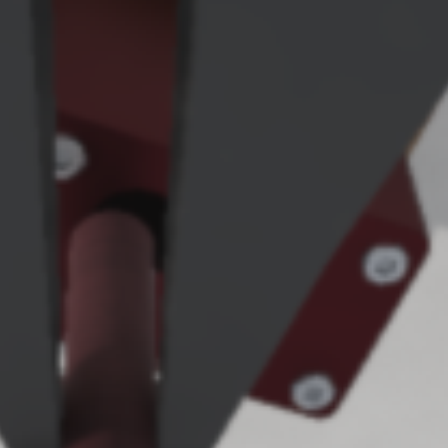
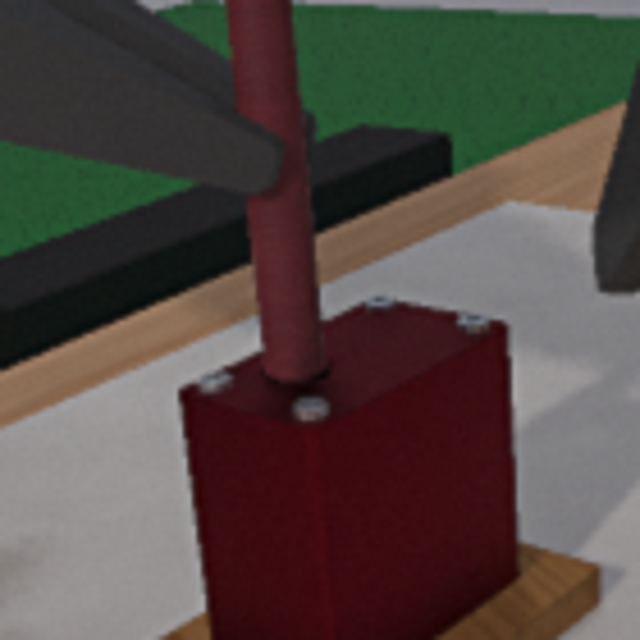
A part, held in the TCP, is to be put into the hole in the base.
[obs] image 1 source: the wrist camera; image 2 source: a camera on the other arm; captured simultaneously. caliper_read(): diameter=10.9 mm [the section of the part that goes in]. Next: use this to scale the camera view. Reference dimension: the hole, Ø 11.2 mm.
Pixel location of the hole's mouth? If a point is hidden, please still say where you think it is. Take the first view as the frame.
(137, 233)
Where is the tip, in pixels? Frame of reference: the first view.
(111, 240)
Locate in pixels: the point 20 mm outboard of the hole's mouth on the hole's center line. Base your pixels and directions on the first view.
(138, 318)
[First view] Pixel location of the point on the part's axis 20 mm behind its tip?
(110, 325)
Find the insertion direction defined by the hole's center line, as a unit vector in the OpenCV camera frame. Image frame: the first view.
[0.00, -0.63, 0.78]
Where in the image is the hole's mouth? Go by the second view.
(298, 369)
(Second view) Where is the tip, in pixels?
(296, 376)
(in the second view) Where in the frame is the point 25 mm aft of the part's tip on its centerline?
(282, 240)
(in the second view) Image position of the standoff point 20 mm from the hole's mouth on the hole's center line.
(287, 263)
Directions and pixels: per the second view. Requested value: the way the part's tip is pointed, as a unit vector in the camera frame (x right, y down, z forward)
[0.10, 0.95, 0.29]
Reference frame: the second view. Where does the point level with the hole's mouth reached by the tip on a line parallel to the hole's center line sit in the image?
(296, 377)
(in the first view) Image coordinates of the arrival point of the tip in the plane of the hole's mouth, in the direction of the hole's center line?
(111, 239)
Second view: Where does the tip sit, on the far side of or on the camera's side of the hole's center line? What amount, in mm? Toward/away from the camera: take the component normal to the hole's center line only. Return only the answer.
3.5 mm to the camera's side
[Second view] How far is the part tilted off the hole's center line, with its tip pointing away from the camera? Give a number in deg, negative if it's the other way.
0
